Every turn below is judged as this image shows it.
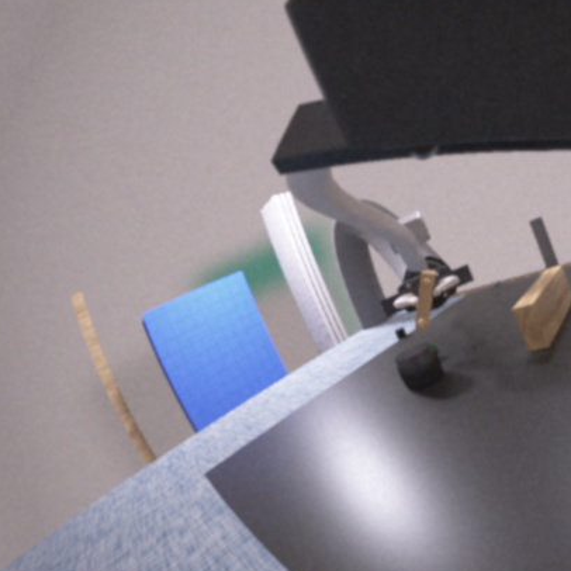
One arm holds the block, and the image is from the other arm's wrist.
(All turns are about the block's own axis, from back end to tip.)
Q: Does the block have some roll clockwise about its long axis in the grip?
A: Yes
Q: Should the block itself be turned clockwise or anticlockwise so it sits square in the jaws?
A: Anticlockwise
